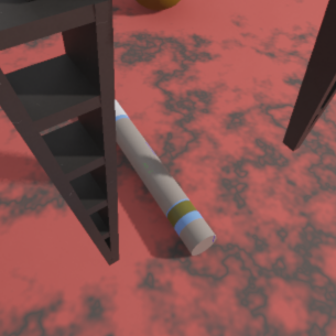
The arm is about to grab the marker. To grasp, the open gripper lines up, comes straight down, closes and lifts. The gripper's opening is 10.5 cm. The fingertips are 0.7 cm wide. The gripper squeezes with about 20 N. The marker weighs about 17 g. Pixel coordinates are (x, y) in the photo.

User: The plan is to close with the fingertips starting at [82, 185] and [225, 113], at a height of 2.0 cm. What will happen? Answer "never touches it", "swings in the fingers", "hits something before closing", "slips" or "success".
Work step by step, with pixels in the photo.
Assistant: Way in: clear.
Between the pads: nothing. They close 0.4 cm short of it.
Answer: never touches it
